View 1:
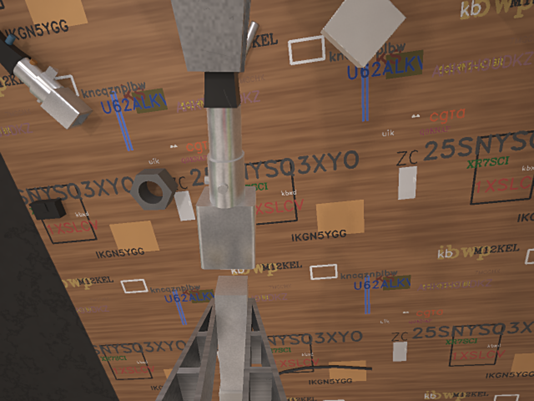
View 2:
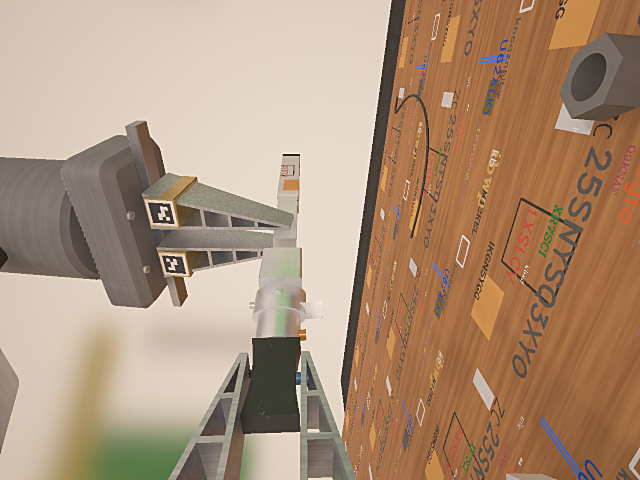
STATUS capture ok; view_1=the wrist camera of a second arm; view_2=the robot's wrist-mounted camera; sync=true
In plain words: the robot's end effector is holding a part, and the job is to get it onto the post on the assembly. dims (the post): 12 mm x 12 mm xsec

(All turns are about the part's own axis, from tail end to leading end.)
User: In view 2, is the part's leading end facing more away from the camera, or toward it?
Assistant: away
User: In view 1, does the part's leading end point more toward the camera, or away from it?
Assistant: away
